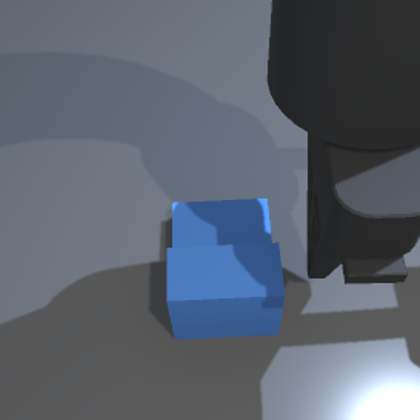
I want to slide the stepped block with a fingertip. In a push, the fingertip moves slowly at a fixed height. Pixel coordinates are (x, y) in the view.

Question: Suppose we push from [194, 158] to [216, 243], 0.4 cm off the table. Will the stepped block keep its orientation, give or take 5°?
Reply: Yes.
